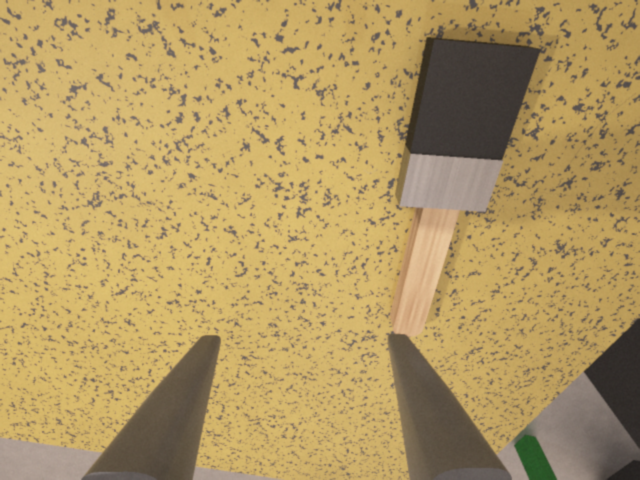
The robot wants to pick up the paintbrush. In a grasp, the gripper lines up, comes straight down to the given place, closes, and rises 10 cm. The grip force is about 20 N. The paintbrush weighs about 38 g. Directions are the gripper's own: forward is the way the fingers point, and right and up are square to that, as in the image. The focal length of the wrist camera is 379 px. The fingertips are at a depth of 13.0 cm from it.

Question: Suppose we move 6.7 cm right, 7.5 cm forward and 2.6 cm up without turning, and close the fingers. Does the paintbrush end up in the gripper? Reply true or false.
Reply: true
